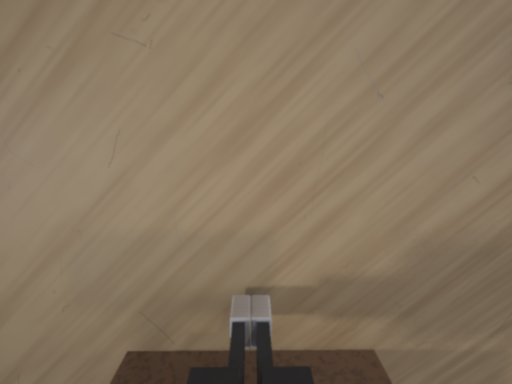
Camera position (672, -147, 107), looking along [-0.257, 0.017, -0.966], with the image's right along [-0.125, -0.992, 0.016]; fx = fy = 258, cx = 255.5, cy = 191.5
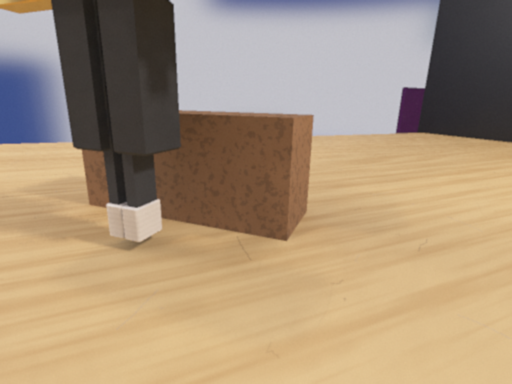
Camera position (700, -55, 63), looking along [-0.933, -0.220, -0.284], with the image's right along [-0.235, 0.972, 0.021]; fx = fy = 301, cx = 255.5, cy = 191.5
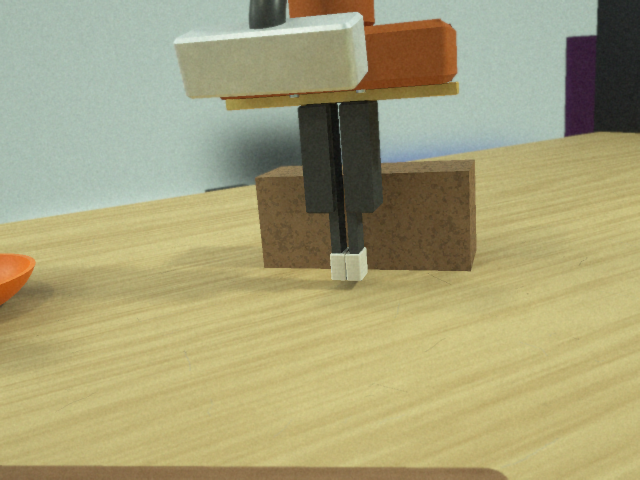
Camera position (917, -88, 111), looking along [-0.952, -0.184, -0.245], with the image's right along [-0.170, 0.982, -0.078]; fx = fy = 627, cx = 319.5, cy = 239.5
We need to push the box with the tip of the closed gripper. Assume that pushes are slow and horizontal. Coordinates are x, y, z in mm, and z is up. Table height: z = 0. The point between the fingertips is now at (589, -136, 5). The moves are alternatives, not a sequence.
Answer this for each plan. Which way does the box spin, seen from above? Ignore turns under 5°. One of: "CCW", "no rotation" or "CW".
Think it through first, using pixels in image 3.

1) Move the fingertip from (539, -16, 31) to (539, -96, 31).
Center of mass: (367, 214)
Path: (561, 203) to (422, 208)
Looking along the push, its line passes 1 mm left of the center of mass.
That leaves almost no lever to turn it.
Answer: no rotation

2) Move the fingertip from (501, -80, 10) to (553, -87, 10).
Center of mass: (367, 214)
Path: (449, 226) to (439, 247)
Looking along the push, its line passes 45 mm left of the center of mass.
Pushing on the left turns it clockwise.
Answer: CW

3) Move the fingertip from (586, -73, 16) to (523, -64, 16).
Center of mass: (367, 214)
Path: (467, 252) to (475, 224)
Looking along the push, its line passes 63 mm right of the center of mass.
Pushing on the right turns it counterclockwise.
Answer: CCW
